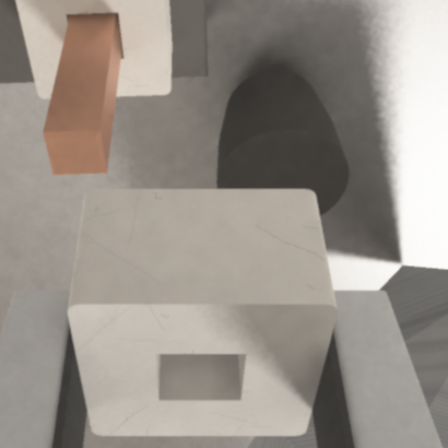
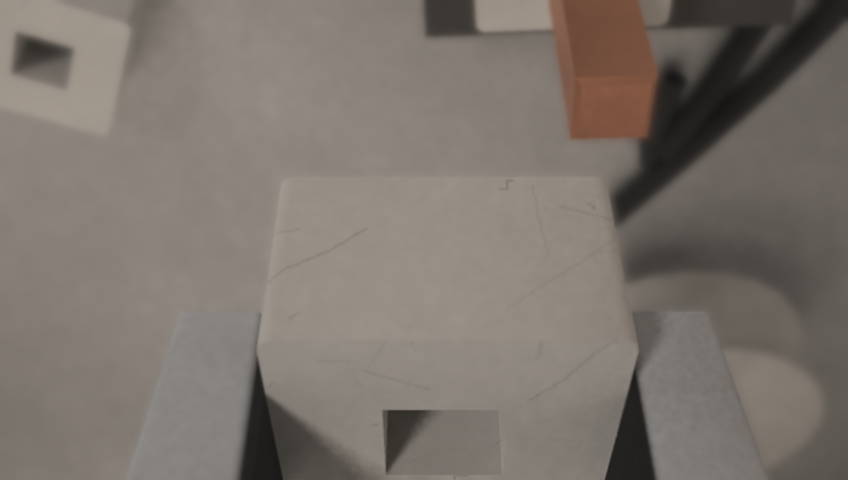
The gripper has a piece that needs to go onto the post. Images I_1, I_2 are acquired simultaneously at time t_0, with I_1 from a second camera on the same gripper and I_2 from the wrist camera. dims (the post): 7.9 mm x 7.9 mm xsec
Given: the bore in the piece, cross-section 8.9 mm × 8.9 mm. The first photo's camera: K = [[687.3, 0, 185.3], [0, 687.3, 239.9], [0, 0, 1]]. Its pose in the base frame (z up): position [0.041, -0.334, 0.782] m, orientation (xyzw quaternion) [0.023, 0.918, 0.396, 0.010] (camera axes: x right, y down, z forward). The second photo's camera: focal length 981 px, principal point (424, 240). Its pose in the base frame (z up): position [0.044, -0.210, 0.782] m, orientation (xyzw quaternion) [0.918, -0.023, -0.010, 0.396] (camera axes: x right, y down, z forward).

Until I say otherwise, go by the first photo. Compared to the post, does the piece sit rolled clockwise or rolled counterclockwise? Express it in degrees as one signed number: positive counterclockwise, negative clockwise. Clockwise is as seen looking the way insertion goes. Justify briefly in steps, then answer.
Across its leading end, its midline runs from (94, 264) to (302, 264)
Matched to the post, that would run from (95, 267) to (302, 261)
So it's rolled about 2° clockwise
Final answer: -2
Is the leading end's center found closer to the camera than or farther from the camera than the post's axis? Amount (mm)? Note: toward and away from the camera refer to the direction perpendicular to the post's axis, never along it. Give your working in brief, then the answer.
The first photo: leading end at (198, 264), post at (75, 156)
The second photo: leading end at (442, 281), post at (613, 112)
Let g be the gap along the axis, d the offset away from the first photo's camera, and s the offset to the right in the first photo
s ≈ 16.9 mm
In the first photo it looks 10.0 mm out along the axis: 0.65 g + 0.75 d - 0.1 s = 10.0
In the second photo it looks 10.7 mm out along the axis: 0.65 g - 0.7 d - 0.3 s = 10.7
Solving: g = 21.2 mm, d = -2.8 mm
Final answer: 2.8 mm closer
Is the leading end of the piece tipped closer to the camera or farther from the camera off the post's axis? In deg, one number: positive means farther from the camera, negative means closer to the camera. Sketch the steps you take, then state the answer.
If it were straight, the piece would be seen about 49° from end-on
It's seen about 49° from end-on
Its rear end leans 49 - 49 = 0°
Final answer: 0
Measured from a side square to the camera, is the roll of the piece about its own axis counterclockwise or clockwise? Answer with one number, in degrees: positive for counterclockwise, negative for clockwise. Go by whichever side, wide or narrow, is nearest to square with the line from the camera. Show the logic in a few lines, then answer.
Across its leading end, its midline runs from (94, 264) to (302, 264)
Square to the camera, that would run from (94, 266) to (302, 262)
So it's rolled about 1° clockwise
Final answer: -1
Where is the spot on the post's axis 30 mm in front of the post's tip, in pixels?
(45, 329)
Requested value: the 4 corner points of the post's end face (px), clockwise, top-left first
(47, 138), (95, 136), (102, 173), (56, 174)
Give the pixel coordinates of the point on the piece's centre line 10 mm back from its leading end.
(199, 333)
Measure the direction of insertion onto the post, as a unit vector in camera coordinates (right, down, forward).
[0.00, -0.73, 0.69]
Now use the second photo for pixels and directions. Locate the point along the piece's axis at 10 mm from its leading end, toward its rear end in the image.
(443, 379)
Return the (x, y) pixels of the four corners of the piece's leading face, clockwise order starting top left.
(279, 173), (609, 173), (573, 368), (307, 368)
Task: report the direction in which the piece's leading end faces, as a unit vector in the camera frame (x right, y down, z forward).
[0.00, -0.73, 0.69]
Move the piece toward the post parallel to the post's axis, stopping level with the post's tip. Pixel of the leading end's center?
(439, 119)
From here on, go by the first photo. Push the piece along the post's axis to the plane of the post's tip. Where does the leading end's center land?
(196, 151)
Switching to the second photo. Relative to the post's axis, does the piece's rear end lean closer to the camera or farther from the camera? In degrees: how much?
0°
